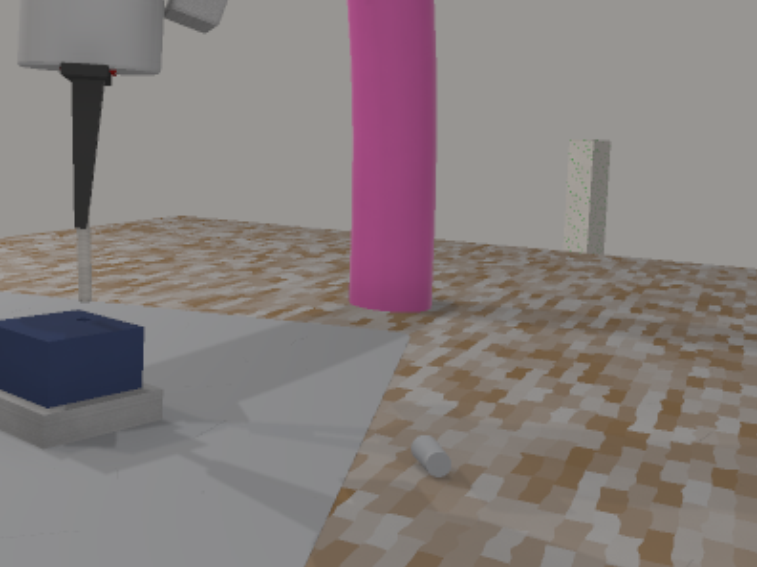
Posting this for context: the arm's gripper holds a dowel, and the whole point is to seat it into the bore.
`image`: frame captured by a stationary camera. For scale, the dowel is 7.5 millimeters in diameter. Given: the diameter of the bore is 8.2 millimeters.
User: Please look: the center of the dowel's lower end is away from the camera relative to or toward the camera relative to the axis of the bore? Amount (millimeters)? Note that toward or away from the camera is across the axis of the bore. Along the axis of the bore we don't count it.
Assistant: Unclear from this view: probably between 7 mm toward and 15 mm away. I'd look again from closer, or from another side.
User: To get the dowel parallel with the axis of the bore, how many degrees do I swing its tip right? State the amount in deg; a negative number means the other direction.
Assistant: -3
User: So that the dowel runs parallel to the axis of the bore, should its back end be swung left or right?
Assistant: Right
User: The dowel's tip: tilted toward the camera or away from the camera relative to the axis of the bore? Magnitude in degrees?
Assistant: Hard to tell from this view: probably between 13° toward and 19° away. I'd look again from closer, or from another side.
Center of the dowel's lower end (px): [85, 301]
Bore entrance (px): [83, 319]
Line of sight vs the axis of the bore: 78°
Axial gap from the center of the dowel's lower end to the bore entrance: 10 mm
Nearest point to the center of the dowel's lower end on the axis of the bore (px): [84, 302]
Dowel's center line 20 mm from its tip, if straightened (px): [86, 266]
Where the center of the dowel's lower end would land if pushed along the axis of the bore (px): [85, 319]
